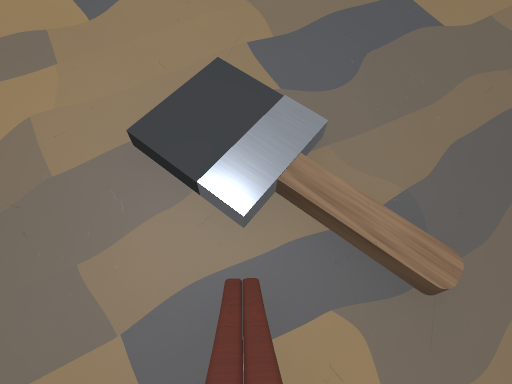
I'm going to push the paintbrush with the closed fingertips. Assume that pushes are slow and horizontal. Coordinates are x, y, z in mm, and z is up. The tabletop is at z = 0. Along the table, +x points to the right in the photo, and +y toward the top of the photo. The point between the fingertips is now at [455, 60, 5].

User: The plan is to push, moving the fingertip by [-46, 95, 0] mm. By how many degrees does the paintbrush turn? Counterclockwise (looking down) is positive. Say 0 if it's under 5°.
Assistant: -17
